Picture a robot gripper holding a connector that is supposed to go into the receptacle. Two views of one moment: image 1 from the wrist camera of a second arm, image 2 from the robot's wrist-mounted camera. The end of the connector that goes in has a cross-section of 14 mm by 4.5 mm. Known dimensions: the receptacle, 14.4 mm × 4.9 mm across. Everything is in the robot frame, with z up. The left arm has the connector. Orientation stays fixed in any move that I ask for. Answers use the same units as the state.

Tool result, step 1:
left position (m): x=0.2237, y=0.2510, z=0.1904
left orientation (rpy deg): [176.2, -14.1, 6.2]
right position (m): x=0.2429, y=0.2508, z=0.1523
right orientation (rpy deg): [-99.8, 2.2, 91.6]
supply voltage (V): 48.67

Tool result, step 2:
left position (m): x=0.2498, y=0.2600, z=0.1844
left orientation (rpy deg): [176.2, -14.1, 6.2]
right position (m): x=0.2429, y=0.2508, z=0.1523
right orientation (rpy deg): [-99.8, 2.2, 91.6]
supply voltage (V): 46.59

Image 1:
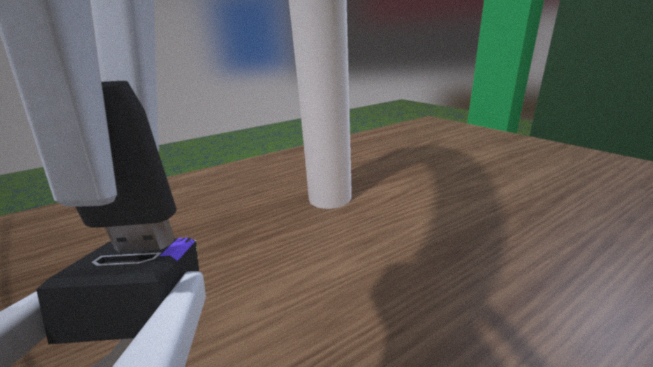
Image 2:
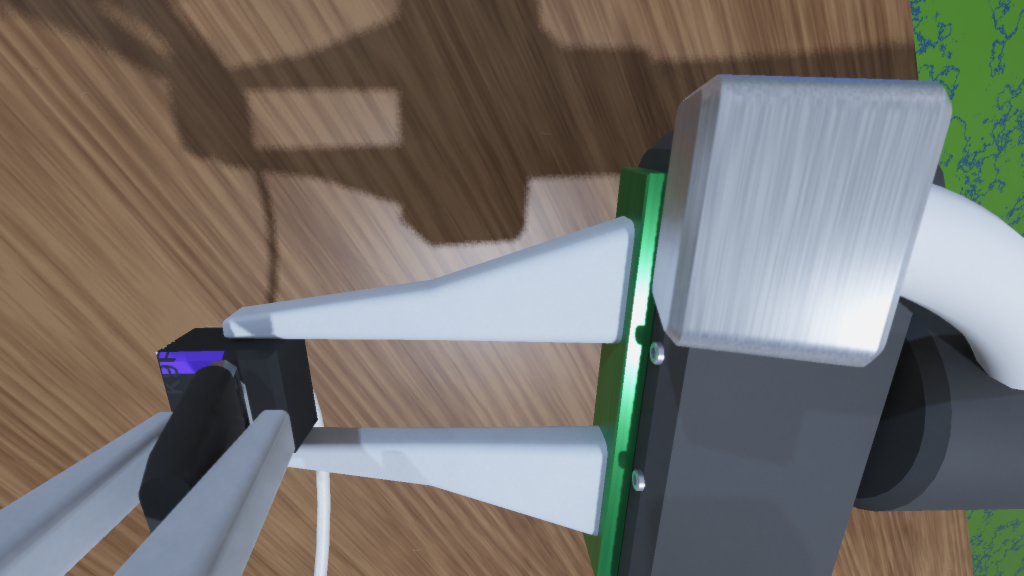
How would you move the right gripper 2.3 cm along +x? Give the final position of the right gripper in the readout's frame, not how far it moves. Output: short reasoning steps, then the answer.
Now at x=0.2429, y=0.2508, z=0.1523
Move by x=0.0230, y=0.0000, z=0.0000
x: 0.2429 + 0.0230 = 0.2659
y: 0.2508 + 0.0000 = 0.2508
z: 0.1523 + 0.0000 = 0.1523
Answer: x=0.2659, y=0.2508, z=0.1523

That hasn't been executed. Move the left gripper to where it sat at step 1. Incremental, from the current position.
x=-0.0261, y=-0.0090, z=0.0060
